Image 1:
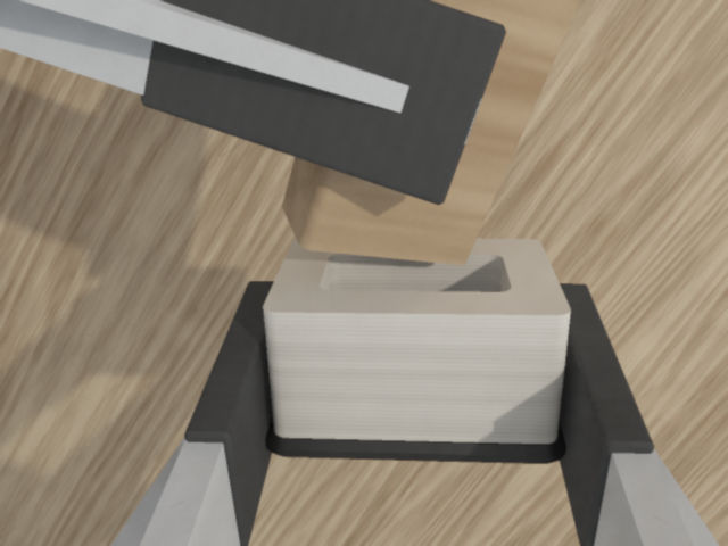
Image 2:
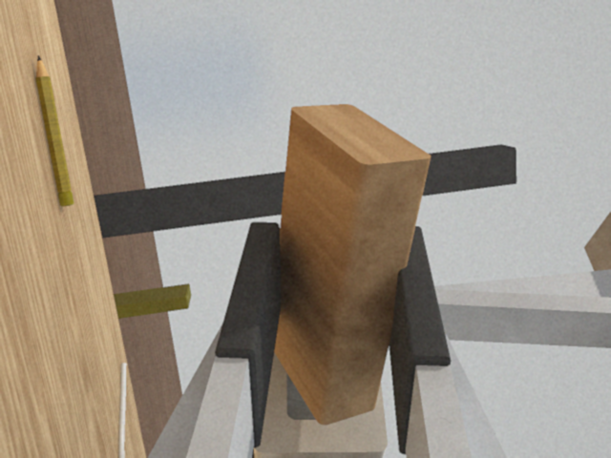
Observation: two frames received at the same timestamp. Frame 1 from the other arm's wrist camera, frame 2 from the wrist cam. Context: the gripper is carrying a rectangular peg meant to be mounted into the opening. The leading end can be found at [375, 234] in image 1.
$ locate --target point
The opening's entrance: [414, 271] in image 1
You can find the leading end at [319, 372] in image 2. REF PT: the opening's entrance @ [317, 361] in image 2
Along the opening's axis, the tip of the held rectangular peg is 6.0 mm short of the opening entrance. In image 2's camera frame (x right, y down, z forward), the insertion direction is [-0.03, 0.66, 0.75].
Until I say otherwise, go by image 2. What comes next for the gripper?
Tilt the rectangular peg's back end 3° to the left and 19° toward the viewer, pivoting on its leading end. Roll it 24° clockwise, as seen from its back end. Move the rectangular peg 1 mm to the left and 6 mm away from the viewer. Then push it straight in.
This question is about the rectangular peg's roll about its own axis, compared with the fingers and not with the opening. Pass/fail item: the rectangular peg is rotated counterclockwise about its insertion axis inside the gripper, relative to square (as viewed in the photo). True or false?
True
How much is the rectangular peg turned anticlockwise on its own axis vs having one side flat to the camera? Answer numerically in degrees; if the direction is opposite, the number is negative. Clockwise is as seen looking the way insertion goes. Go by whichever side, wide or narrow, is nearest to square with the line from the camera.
33
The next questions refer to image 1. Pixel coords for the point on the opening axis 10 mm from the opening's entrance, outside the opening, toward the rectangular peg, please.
[415, 208]
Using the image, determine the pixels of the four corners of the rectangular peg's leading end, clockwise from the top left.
[279, 202], [435, 221], [469, 266], [301, 249]
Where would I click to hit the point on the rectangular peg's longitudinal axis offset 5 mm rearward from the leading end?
[385, 204]
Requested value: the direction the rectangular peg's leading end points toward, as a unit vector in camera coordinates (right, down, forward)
[-0.30, 0.83, 0.48]
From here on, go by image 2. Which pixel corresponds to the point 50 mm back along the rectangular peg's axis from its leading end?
[351, 158]
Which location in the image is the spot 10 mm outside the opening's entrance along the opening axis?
[319, 338]
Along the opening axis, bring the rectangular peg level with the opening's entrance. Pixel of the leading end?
[318, 385]
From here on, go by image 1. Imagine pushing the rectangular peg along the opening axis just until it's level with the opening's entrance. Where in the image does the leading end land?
[375, 270]
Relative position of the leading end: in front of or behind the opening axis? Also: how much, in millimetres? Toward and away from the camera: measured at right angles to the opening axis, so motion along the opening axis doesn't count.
0 mm
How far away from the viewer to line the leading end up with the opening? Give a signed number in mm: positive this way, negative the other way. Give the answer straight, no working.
0
